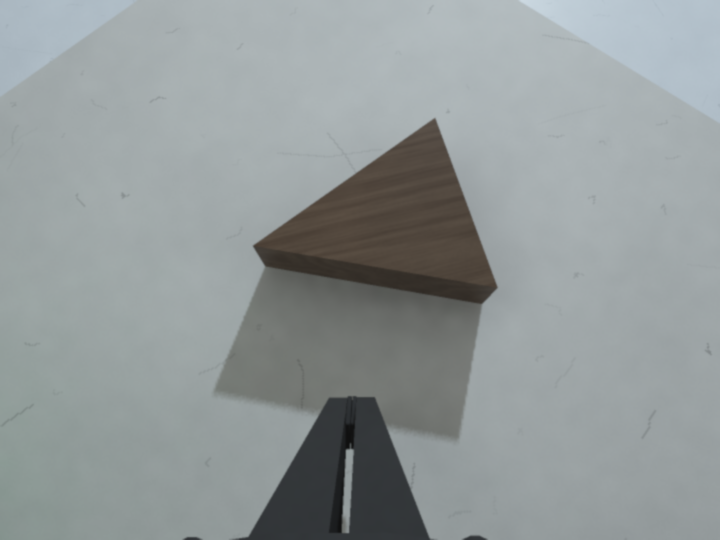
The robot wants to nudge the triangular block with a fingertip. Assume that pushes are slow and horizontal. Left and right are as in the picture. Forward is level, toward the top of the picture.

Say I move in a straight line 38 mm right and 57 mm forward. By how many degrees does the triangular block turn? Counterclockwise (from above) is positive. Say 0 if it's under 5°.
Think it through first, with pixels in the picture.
The push goes from (352, 407) to (454, 247).
In the picture, it goes mostly up.
The center of mass is at (393, 225). Projected to the push's height, it's at (394, 220).
The push's line passes right of the center of mass.
Pushing up, right of the center of mass, turns it counterclockwise.
Answer: 26
